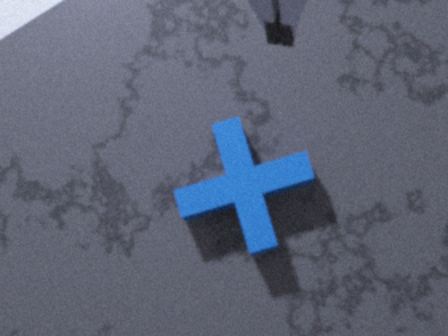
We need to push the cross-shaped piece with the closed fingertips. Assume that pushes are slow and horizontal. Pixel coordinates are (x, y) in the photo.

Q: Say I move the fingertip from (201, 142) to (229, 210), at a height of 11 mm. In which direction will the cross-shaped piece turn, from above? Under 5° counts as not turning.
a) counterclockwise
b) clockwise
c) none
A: a

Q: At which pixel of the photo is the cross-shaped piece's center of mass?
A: (245, 186)

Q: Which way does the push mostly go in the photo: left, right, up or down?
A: down
